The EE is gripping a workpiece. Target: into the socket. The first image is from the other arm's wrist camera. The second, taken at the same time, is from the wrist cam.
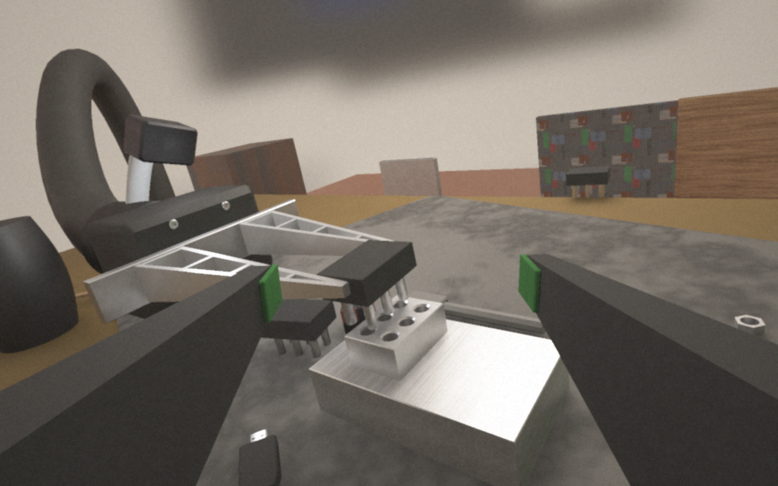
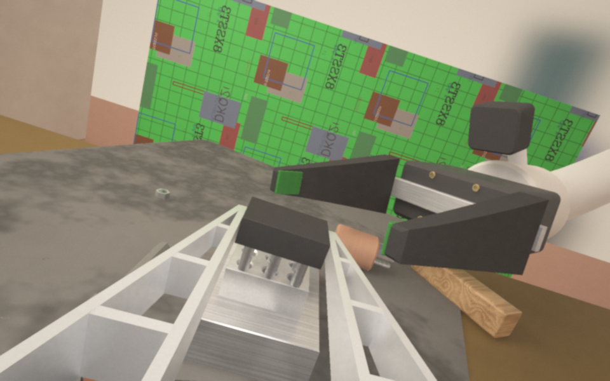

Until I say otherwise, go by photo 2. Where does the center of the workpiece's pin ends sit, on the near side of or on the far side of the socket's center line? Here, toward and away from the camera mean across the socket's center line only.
Near side
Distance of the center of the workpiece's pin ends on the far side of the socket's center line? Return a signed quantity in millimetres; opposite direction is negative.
-9.0
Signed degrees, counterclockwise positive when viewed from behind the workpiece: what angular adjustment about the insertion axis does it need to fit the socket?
-2
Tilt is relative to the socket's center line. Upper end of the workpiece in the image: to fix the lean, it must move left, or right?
left
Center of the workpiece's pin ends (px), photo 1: (378, 309)
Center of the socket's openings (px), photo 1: (395, 318)
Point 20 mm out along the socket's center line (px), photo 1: (387, 277)
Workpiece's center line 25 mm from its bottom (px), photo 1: (365, 259)
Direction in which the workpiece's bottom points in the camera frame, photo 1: [0.21, 0.92, 0.34]
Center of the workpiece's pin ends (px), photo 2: (270, 269)
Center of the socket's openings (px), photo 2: (271, 264)
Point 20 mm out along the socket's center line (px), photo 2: (283, 227)
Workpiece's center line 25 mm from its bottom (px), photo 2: (288, 221)
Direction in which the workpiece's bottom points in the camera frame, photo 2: [-0.33, 0.90, 0.29]
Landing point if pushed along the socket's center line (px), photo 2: (269, 274)
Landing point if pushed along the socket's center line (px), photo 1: (379, 315)
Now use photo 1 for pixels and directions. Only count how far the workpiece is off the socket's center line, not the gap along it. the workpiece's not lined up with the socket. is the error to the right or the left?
to the left
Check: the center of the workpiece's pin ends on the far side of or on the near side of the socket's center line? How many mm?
Far side, 6.2 mm
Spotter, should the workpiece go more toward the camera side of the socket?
Yes
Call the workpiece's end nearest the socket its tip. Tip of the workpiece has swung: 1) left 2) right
2
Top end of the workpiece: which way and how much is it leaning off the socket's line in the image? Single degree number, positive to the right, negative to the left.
-2°
